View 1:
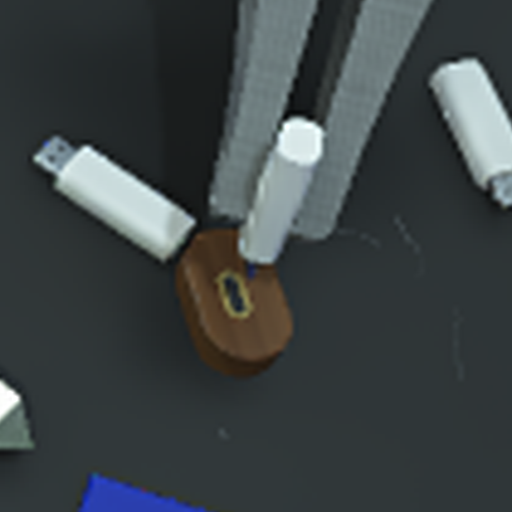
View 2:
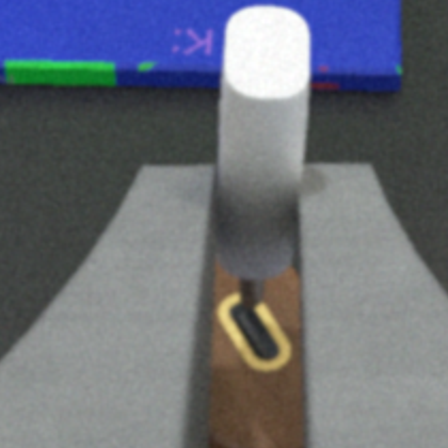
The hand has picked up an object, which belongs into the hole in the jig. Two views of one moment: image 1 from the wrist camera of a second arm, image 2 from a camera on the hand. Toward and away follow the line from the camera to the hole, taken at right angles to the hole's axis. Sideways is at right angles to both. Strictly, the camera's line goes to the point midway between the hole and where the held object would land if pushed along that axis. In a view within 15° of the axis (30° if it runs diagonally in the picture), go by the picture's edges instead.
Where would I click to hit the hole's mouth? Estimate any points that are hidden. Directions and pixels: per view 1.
x=234, y=294
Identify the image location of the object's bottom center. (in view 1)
x=250, y=264
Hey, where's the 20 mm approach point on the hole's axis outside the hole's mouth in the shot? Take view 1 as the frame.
x=264, y=243
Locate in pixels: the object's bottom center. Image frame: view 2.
x=251, y=275
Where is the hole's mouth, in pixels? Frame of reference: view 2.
x=254, y=331
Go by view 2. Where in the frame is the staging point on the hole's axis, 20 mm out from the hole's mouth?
x=250, y=202
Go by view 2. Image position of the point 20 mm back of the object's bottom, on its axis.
x=259, y=156
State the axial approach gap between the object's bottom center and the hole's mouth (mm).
10.3
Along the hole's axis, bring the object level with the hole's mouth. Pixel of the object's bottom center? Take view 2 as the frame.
x=252, y=338
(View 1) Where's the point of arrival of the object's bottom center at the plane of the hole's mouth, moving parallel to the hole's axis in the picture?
x=235, y=290
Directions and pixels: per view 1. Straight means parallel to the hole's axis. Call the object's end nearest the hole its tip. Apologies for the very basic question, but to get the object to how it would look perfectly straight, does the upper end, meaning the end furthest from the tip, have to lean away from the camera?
No
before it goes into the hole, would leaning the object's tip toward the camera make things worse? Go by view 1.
yes
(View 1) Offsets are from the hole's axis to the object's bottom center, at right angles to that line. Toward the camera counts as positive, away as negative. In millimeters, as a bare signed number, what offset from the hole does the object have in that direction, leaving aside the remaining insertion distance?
-1.0
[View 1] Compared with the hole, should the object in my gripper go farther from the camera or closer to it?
It should go closer to the camera.
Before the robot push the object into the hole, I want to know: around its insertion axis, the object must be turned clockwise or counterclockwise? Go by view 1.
Counterclockwise
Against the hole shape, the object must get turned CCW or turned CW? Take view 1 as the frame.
CCW
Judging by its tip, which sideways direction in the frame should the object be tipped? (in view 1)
Left
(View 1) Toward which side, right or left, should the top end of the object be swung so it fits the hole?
right
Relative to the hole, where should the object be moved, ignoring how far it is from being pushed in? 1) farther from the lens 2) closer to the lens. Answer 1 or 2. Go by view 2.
1
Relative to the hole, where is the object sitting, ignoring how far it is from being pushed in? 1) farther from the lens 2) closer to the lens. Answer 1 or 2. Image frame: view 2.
2
